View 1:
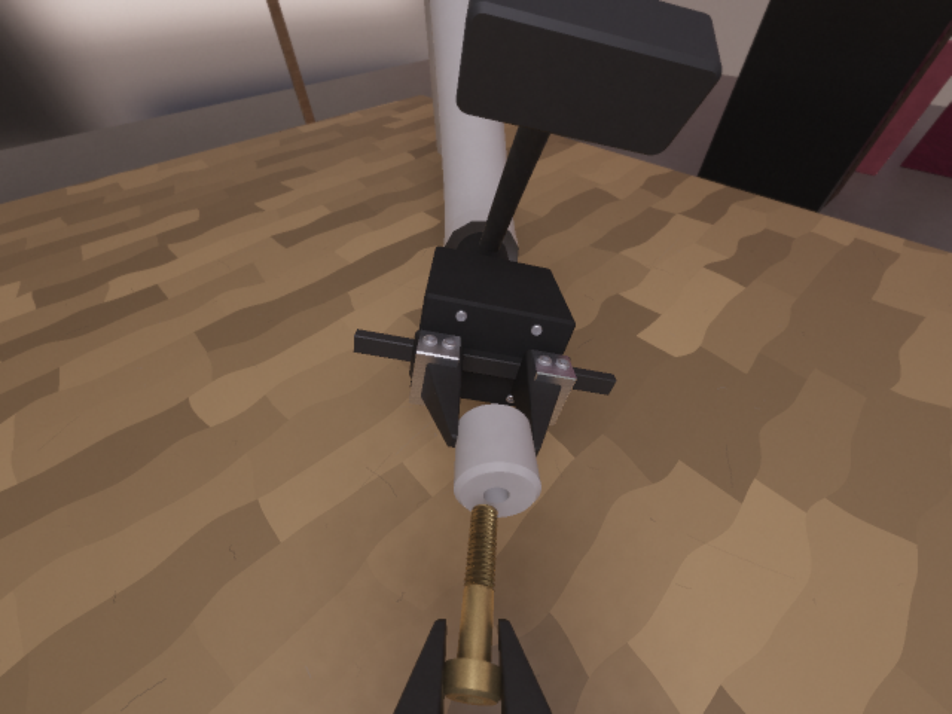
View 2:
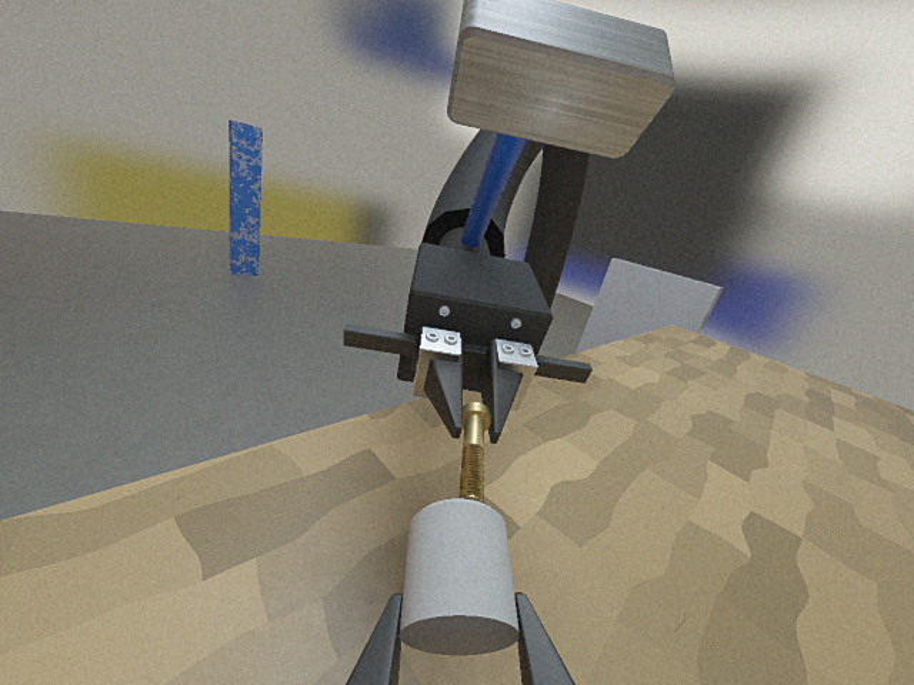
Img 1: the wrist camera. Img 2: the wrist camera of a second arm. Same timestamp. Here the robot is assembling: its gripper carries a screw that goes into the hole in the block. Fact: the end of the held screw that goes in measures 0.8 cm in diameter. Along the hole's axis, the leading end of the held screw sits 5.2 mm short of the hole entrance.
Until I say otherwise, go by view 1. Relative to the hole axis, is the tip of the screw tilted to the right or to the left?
Right
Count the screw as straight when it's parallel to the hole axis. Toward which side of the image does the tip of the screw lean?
Right
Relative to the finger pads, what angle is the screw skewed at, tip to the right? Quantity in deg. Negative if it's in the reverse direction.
6
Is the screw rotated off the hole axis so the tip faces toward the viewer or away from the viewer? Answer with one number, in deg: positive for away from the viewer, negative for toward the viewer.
-4
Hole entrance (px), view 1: (496, 495)
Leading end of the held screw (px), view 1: (484, 510)
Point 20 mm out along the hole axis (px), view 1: (500, 562)
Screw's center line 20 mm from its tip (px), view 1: (479, 585)
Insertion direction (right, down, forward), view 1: [0.00, -0.57, 0.82]
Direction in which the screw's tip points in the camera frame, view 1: [0.10, -0.62, 0.78]
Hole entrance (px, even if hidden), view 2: (459, 521)
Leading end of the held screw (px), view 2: (471, 505)
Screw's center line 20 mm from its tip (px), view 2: (473, 453)
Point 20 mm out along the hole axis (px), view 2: (458, 462)
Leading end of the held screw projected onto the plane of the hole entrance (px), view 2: (471, 522)
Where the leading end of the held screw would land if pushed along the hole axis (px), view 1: (484, 495)
